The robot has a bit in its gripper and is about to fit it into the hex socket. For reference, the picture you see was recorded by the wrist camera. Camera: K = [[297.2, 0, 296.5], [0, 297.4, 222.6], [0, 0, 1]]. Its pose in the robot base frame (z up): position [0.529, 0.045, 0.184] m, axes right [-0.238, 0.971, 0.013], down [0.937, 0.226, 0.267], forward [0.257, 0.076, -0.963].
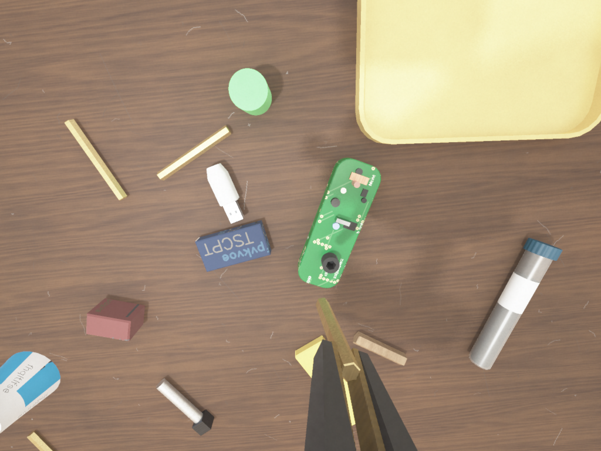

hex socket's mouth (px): (331, 265)
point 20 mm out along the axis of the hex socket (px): (335, 280)
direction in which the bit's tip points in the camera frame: [-0.07, -0.10, 0.99]
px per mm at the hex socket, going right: 1.7
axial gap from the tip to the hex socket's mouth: 47.3 mm
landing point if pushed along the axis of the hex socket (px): (314, 261)
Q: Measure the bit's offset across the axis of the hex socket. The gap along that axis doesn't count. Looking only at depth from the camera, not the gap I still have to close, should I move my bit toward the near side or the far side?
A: Toward the far side.
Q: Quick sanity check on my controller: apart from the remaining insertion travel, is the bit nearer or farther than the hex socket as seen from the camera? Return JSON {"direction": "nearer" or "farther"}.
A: {"direction": "nearer"}
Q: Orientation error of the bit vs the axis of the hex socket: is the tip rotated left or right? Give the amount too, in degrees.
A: left, 5°
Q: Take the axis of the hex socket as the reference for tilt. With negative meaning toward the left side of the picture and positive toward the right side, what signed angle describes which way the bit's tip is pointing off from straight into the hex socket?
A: -5°
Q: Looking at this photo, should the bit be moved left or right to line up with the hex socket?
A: It should be moved right.
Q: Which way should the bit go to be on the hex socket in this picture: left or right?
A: right
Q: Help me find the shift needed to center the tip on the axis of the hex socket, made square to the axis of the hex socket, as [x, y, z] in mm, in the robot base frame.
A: [0.3, 10.3, 0.0]
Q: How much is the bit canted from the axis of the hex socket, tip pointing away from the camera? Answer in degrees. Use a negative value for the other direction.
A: 9
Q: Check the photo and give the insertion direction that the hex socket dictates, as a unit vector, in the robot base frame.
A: [0.00, 0.00, -1.00]
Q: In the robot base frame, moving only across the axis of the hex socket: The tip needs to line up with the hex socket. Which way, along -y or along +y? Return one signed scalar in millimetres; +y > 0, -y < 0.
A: 10.3
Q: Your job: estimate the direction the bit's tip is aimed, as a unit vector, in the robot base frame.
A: [0.18, -0.01, -0.98]
